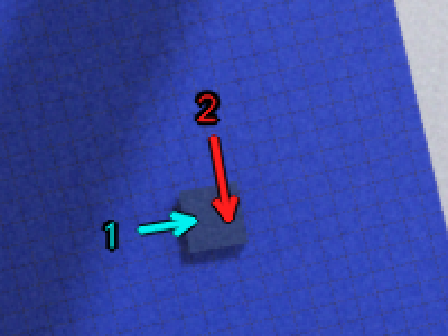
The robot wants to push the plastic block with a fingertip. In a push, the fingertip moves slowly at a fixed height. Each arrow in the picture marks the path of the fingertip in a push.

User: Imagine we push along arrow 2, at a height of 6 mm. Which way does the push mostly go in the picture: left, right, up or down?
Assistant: down

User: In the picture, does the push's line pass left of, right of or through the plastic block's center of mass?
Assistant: Right of it

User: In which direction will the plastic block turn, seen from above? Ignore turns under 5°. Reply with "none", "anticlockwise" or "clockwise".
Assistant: clockwise
